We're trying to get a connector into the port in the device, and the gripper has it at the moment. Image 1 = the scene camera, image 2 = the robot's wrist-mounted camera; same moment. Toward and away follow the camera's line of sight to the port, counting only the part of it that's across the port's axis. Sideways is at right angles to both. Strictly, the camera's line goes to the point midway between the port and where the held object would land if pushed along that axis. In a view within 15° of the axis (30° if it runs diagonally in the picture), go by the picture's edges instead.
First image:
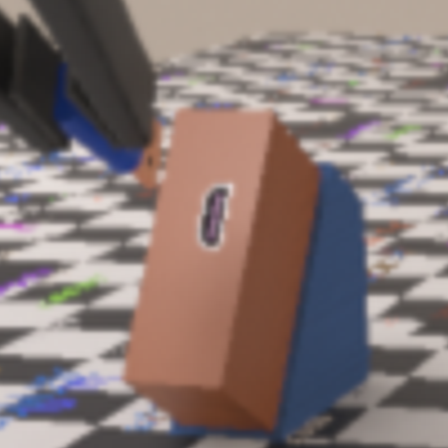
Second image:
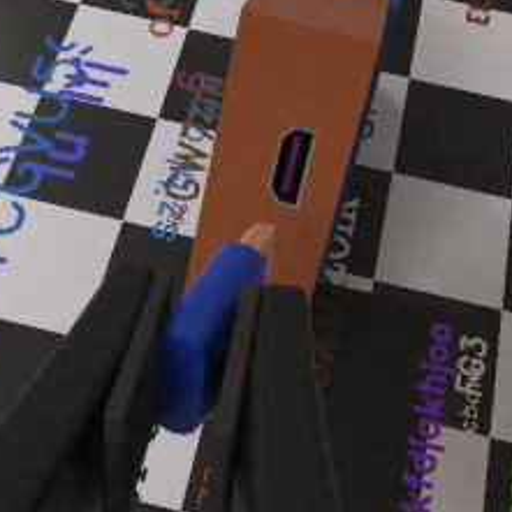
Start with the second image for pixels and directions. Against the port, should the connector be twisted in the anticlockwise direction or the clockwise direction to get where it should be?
clockwise

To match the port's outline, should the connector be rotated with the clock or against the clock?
with

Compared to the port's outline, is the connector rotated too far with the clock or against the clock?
against

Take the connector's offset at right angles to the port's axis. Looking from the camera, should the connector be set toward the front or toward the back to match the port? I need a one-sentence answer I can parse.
It should be set toward the front.

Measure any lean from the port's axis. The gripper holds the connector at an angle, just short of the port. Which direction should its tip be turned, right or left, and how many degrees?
Left, 7 degrees

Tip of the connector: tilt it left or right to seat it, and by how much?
Left by 7°
